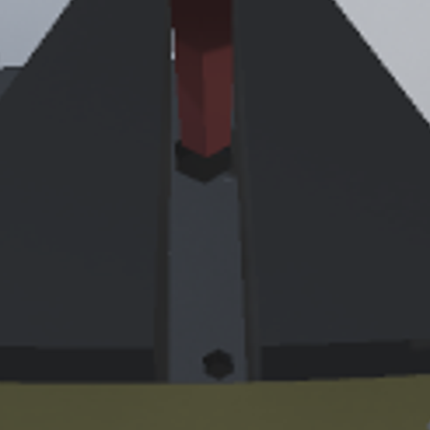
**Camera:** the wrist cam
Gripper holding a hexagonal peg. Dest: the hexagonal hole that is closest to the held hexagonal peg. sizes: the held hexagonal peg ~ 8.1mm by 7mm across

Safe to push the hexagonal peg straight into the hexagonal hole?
No. Twist the hexagonal peg 3 deg counterclockwise, as seen from its back end. Then guide it straight in.

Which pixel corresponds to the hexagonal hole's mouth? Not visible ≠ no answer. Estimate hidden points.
[203, 154]

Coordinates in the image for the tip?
[206, 131]

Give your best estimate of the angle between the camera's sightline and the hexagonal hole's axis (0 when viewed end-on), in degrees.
25 deg

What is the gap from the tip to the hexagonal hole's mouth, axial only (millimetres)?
7.9 mm

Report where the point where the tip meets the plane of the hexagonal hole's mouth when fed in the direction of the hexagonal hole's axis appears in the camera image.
[206, 154]

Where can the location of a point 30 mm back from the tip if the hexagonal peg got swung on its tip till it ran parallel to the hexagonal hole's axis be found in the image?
[204, 22]

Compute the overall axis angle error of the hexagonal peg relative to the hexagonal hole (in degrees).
1 deg
